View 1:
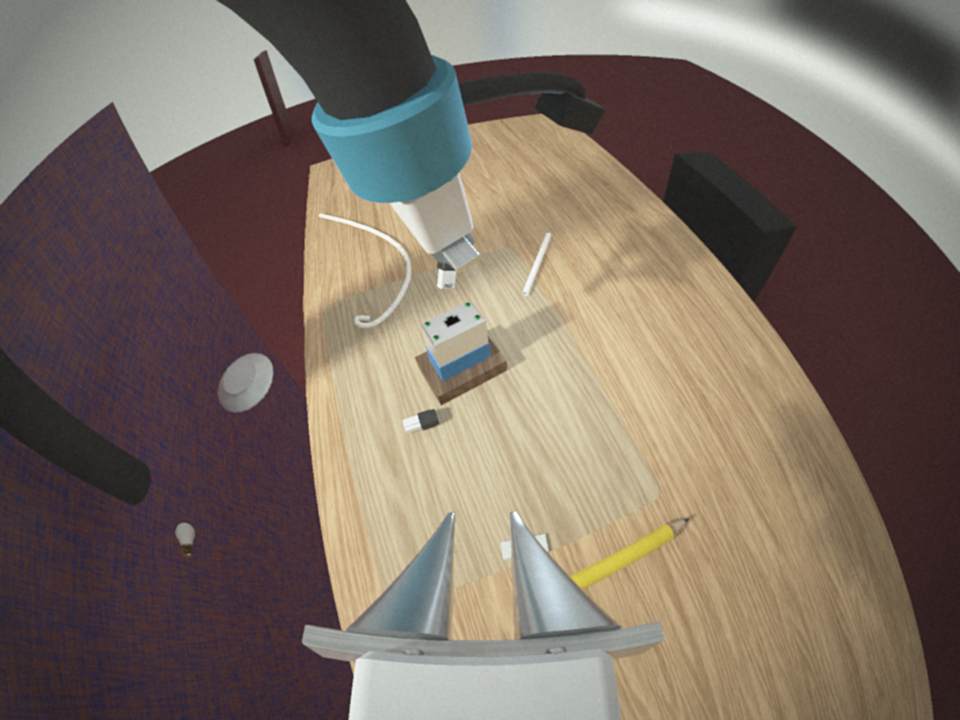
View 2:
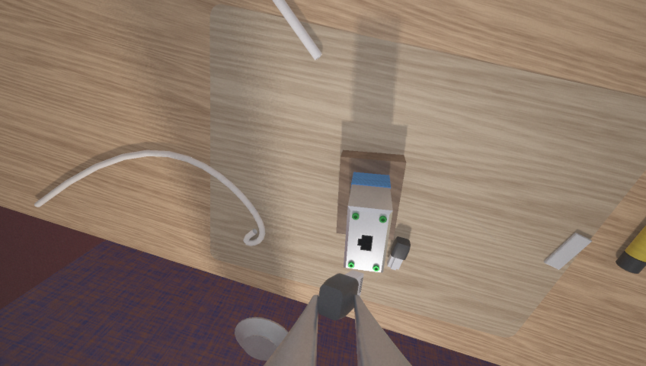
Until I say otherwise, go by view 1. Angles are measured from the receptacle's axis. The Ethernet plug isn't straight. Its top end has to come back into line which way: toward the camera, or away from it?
toward
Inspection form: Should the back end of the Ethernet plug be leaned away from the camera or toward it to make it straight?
The back end should be leaned 29° toward the camera.
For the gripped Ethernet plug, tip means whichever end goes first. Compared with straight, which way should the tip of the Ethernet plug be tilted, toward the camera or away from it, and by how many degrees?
Away from the camera, 29°
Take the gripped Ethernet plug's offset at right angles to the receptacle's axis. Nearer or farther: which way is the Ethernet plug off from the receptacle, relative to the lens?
Farther
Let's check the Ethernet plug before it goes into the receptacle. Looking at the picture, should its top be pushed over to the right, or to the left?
Left
